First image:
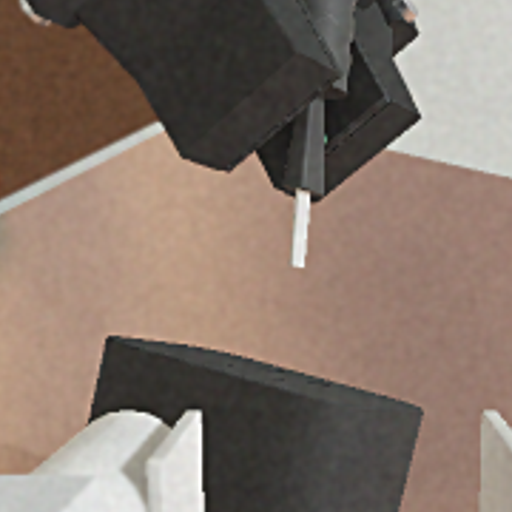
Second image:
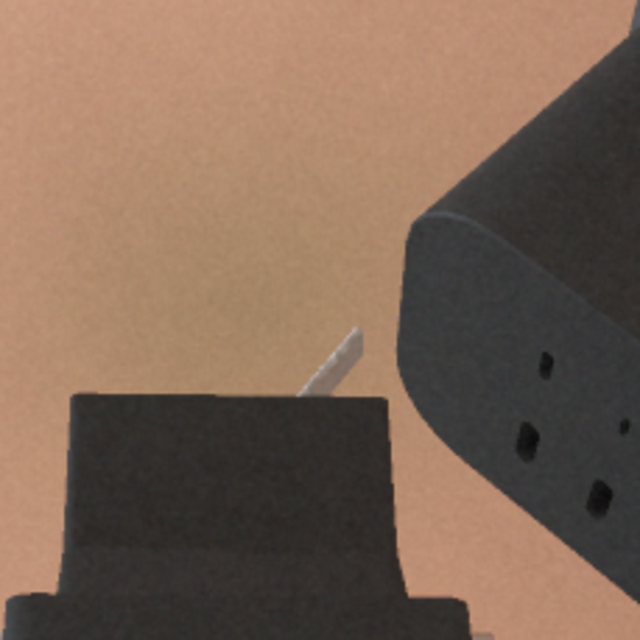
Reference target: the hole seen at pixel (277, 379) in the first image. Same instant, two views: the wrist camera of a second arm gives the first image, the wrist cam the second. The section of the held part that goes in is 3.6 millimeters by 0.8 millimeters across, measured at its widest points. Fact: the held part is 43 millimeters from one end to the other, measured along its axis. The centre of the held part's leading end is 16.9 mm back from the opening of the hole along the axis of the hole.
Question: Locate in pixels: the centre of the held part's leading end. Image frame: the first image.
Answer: (296, 266)
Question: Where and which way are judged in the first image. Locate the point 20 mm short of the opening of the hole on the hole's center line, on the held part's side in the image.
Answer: (308, 248)
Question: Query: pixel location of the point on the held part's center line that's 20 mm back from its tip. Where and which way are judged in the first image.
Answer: (310, 117)
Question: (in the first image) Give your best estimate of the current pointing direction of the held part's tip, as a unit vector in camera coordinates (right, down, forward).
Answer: [-0.10, 0.99, 0.08]
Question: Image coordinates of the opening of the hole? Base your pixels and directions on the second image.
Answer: (546, 366)
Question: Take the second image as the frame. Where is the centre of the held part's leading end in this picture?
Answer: (359, 341)
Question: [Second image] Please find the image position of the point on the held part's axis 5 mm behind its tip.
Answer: (322, 385)
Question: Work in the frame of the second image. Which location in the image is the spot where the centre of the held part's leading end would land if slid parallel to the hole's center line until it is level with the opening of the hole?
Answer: (503, 214)
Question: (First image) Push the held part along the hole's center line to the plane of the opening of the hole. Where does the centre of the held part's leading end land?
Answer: (268, 387)
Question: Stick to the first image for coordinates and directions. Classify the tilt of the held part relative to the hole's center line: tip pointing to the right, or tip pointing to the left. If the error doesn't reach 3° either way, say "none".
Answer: Right
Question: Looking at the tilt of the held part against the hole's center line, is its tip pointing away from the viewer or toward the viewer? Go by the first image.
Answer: Toward
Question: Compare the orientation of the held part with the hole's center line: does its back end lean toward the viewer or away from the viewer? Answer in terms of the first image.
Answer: Away
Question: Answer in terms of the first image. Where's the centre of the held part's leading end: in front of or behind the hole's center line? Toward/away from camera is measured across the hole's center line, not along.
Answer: In front
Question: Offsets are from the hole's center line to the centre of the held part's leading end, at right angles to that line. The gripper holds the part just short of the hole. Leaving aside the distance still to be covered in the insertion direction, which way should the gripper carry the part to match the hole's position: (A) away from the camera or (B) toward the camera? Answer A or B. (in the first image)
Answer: A
